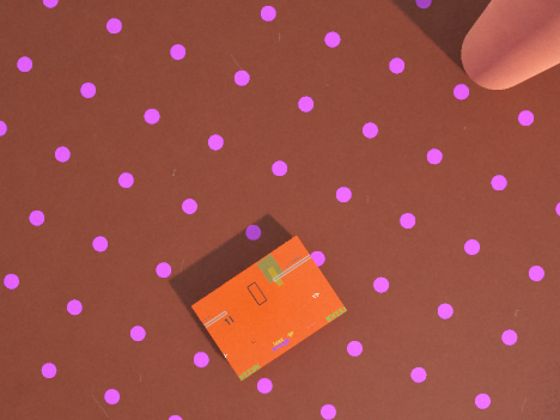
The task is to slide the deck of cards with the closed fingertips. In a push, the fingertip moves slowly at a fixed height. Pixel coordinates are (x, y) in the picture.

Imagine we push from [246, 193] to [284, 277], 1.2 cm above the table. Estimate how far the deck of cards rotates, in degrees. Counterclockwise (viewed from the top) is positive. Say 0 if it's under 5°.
-21
